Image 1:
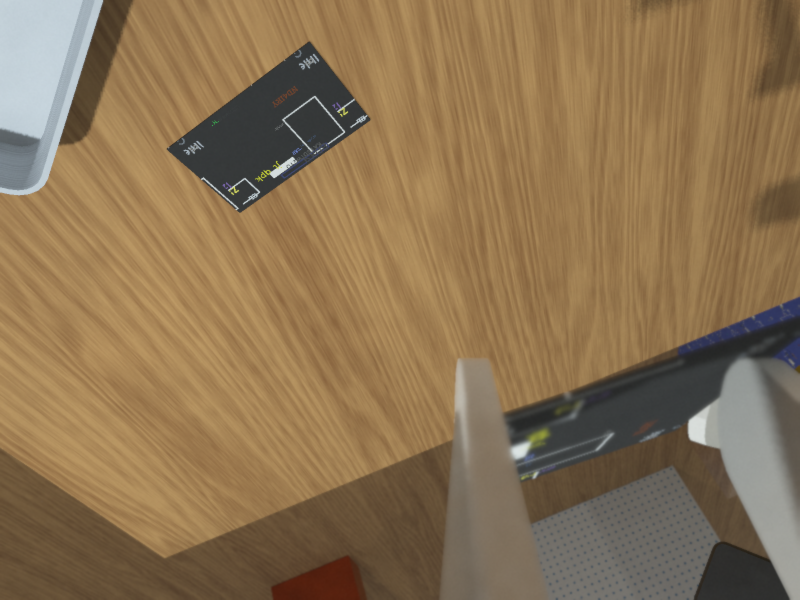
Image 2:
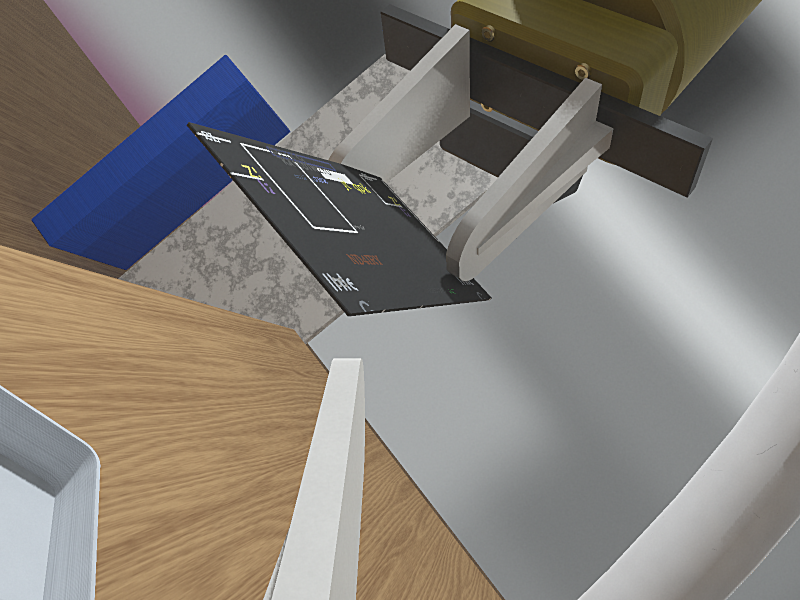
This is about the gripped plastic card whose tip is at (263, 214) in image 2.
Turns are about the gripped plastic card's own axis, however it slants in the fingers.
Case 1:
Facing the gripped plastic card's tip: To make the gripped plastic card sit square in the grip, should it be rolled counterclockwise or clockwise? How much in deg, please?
17° counterclockwise
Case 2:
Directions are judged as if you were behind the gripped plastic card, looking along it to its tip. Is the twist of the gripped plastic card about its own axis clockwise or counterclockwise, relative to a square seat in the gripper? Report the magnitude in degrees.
17° counterclockwise
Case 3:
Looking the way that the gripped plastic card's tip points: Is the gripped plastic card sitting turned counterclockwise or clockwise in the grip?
counterclockwise
